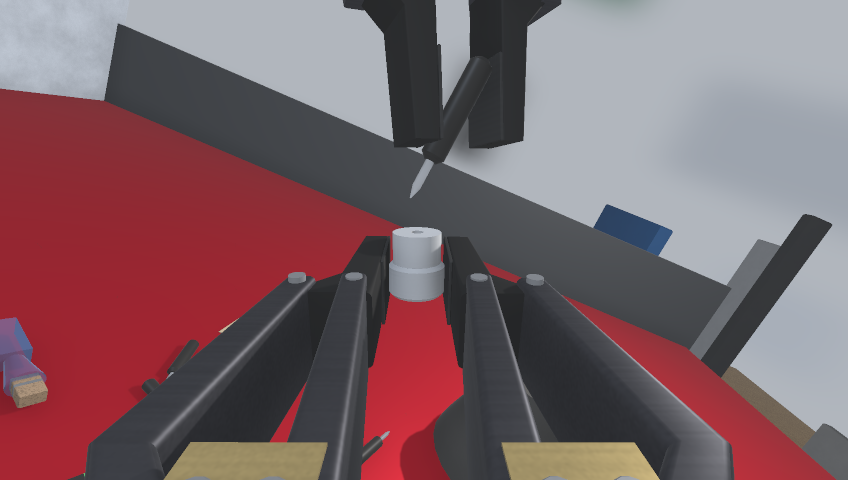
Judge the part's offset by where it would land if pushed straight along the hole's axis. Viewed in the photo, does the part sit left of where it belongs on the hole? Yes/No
Yes
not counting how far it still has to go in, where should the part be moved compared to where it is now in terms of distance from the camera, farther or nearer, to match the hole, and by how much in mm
farther, 4 mm
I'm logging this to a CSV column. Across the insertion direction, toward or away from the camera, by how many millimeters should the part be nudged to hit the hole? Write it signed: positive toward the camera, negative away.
-4
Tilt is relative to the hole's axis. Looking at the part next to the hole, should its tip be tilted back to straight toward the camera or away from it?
Its tip should be tilted back away from the camera.
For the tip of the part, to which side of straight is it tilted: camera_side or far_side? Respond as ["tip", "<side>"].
["tip", "camera_side"]
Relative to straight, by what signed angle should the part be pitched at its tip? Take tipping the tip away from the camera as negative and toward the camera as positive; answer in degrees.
-11°
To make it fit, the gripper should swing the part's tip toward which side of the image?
Right
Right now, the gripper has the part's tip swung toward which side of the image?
Left
